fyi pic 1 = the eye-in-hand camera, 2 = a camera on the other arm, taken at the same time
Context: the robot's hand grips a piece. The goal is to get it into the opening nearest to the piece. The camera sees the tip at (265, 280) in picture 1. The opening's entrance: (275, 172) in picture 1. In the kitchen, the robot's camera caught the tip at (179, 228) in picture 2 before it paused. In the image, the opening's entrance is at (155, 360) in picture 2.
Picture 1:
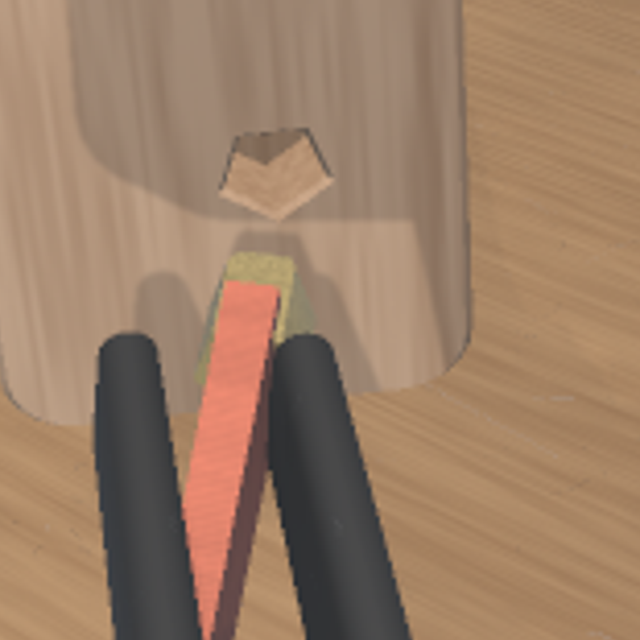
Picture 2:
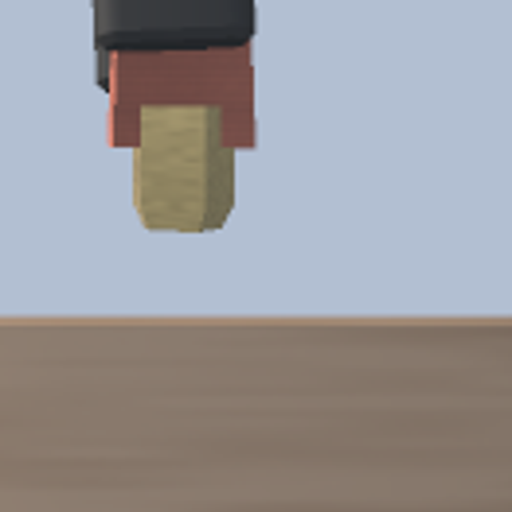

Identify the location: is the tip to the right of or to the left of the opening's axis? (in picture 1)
Left

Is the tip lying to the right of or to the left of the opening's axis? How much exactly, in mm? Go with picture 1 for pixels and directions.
2.5 mm left

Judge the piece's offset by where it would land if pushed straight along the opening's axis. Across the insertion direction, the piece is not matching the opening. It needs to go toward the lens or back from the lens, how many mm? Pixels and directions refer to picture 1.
Toward the lens, 1.5 mm.

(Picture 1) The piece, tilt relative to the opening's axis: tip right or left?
Right
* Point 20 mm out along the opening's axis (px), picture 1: (326, 368)
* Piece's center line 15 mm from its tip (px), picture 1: (234, 443)
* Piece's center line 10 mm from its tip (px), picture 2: (180, 90)
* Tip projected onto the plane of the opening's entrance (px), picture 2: (187, 356)
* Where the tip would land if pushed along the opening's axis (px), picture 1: (245, 196)

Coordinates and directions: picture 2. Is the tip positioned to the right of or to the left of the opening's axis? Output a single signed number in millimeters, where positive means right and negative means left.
+2.3

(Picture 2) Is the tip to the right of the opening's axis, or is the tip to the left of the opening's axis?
Right

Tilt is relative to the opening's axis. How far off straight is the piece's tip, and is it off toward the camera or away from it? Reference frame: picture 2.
16°, away from the camera

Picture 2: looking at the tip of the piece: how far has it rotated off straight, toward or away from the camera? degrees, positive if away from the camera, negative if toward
+16°

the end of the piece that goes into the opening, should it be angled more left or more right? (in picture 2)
right

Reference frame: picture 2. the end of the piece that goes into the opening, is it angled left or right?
left
